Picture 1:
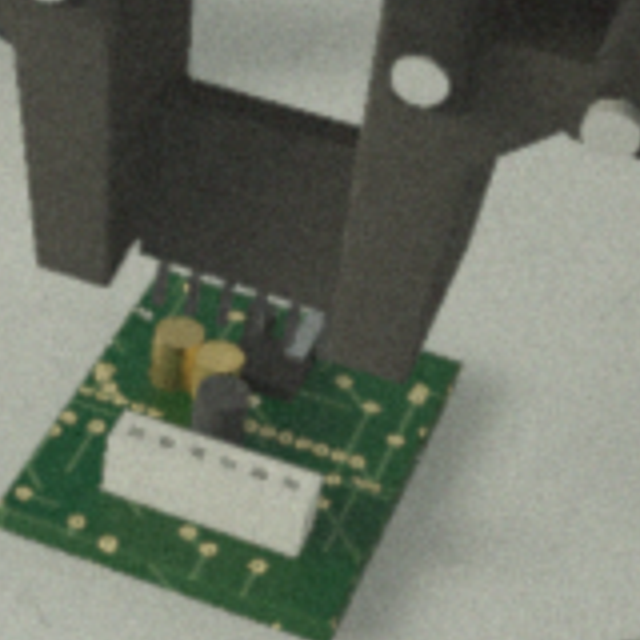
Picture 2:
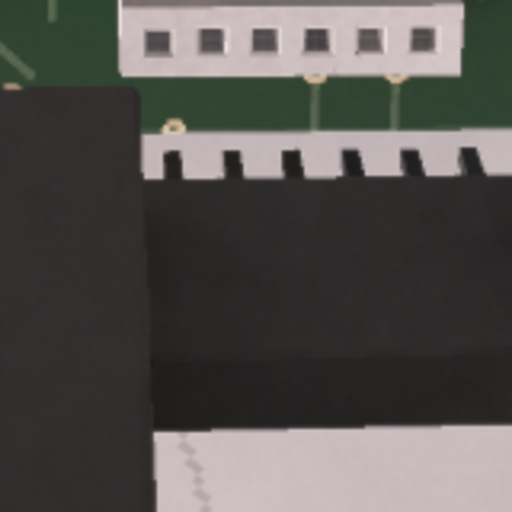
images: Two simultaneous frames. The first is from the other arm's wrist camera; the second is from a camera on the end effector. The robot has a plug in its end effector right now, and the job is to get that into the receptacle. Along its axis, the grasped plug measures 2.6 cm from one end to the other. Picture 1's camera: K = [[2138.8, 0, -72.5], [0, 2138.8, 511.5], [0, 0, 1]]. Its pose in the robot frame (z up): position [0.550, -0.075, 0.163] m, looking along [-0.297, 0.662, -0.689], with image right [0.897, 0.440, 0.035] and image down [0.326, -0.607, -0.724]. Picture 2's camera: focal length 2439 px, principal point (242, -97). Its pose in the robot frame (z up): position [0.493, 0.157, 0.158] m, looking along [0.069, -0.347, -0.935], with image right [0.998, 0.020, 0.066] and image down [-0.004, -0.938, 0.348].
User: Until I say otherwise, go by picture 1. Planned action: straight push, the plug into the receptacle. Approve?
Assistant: Yes. It's lined up and straight, so slide it straight in.
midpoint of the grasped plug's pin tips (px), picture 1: (238, 328)
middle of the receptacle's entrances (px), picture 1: (214, 456)
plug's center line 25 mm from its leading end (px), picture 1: (275, 119)
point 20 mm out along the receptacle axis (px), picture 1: (240, 308)
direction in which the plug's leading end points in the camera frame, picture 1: [-0.04, 0.72, 0.69]
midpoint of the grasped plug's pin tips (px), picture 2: (320, 157)
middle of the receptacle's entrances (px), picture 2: (292, 41)
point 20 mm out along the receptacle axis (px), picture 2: (321, 179)
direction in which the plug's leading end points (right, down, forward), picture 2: [-0.07, -0.35, 0.93]
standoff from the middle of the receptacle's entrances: 17.4 mm
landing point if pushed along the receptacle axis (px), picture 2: (294, 39)
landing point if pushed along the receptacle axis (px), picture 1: (216, 456)
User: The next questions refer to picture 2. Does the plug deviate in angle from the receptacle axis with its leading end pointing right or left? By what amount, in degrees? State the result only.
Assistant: 0°
